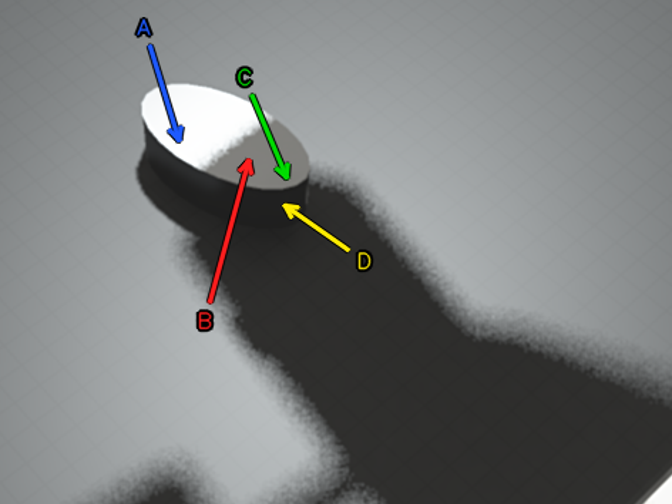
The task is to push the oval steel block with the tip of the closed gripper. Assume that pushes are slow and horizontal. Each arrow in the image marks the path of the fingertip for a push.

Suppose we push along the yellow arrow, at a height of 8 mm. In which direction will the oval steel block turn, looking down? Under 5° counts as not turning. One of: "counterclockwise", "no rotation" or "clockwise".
no rotation
